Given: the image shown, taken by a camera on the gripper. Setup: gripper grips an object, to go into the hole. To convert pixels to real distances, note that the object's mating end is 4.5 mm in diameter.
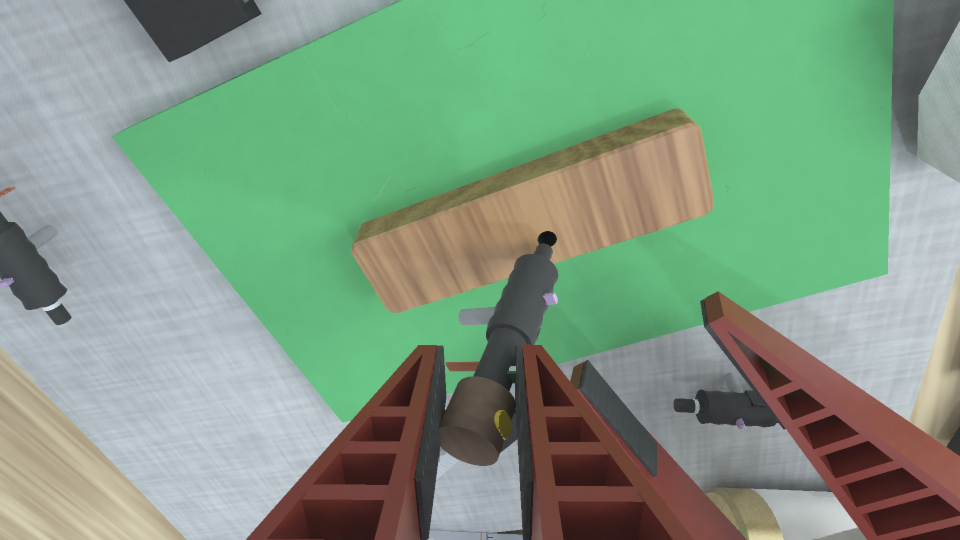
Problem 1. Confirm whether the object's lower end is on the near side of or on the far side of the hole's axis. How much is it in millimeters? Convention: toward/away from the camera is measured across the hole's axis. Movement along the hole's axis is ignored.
far side, 1.4 mm
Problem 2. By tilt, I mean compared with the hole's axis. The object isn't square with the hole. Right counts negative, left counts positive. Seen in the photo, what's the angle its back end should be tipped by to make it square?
-19°
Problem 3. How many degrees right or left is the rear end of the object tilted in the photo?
19° left.
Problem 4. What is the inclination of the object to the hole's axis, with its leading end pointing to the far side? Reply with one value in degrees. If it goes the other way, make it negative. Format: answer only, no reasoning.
-5
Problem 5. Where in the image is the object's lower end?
[544, 250]
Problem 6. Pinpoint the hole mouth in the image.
[547, 239]
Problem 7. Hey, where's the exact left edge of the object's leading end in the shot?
[536, 249]
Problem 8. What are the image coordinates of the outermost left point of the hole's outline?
[537, 241]
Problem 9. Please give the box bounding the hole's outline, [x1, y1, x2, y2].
[537, 231, 556, 247]
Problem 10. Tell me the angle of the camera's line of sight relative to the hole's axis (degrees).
31°
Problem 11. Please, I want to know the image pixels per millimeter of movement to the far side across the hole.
3.3
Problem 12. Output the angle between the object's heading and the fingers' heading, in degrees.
24°
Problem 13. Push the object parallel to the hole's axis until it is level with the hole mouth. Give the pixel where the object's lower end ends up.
[543, 244]
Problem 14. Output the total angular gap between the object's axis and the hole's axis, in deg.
20°
